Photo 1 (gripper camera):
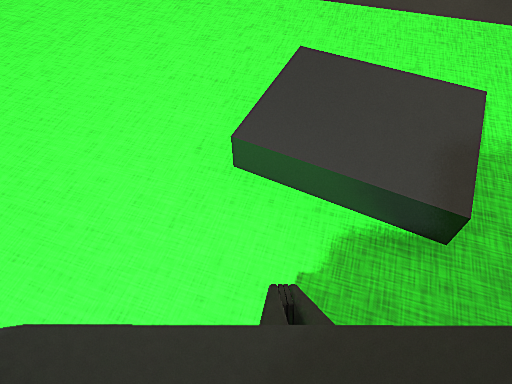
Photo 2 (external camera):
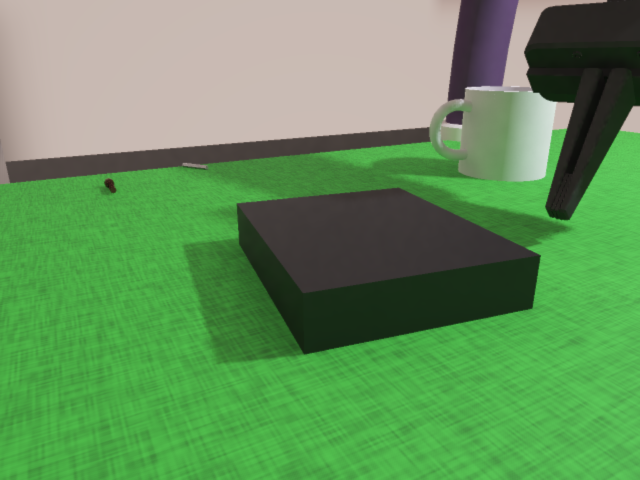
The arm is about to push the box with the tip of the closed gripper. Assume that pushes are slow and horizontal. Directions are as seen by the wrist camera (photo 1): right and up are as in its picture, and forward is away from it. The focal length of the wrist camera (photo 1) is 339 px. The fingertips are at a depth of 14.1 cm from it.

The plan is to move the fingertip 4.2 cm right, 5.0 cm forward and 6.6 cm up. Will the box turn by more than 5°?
No
